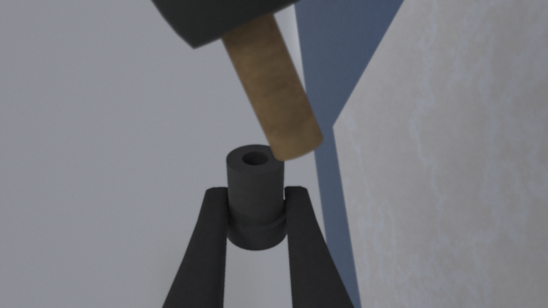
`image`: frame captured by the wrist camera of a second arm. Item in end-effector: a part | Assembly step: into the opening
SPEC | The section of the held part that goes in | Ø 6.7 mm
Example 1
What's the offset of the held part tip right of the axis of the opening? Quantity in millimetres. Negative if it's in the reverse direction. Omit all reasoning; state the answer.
8
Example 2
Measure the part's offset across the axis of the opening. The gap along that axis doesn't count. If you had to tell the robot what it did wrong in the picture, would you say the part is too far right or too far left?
I'd say it's too far right.
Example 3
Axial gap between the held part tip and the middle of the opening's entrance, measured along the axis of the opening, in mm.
28 mm
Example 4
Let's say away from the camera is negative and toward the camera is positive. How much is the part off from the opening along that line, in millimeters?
+45 mm
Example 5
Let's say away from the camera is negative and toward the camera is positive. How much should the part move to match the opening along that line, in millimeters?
-45 mm
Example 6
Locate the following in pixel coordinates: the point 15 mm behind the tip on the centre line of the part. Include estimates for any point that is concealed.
[250, 34]
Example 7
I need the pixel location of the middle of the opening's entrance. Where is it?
[255, 158]
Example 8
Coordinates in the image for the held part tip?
[299, 148]
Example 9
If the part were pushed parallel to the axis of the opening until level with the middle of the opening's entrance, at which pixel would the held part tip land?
[292, 296]
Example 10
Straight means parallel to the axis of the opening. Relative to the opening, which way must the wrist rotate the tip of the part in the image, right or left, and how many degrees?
Left, 24 degrees
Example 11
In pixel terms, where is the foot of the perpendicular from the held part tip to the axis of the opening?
[253, 54]
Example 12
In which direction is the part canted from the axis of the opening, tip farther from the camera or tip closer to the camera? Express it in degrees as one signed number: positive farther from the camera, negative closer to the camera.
-12
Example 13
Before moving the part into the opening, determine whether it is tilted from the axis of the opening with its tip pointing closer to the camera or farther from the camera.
closer
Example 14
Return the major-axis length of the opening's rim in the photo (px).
27 px
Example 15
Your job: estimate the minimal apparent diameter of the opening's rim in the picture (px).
14 px
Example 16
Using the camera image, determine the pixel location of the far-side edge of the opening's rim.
[255, 151]
